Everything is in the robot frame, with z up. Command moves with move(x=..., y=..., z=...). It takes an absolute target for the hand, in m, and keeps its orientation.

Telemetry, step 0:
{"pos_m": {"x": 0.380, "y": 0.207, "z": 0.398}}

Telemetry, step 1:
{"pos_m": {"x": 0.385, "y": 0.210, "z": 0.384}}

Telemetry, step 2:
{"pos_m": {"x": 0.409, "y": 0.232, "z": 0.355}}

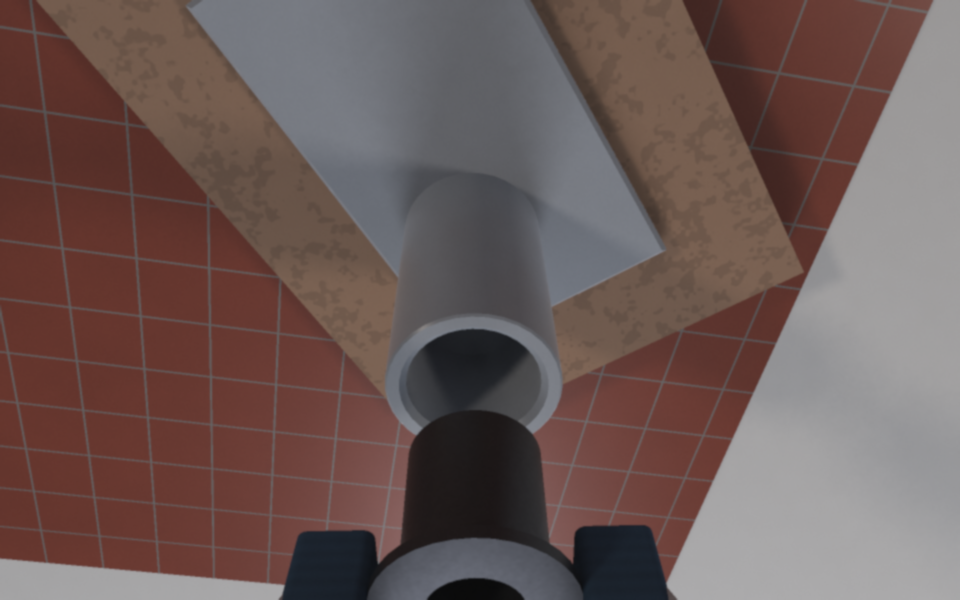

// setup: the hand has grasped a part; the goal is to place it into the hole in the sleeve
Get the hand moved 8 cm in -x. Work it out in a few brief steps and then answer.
Now at {"x": 0.409, "y": 0.232, "z": 0.355}
Move by {"x": -0.080, "y": 0.000, "z": 0.000}
x: 0.409 - 0.080 = 0.329
y: 0.232 + 0.000 = 0.232
z: 0.355 + 0.000 = 0.355
Final answer: move(x=0.329, y=0.232, z=0.355)
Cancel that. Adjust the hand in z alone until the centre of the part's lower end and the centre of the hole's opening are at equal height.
move(x=0.409, y=0.232, z=0.336)
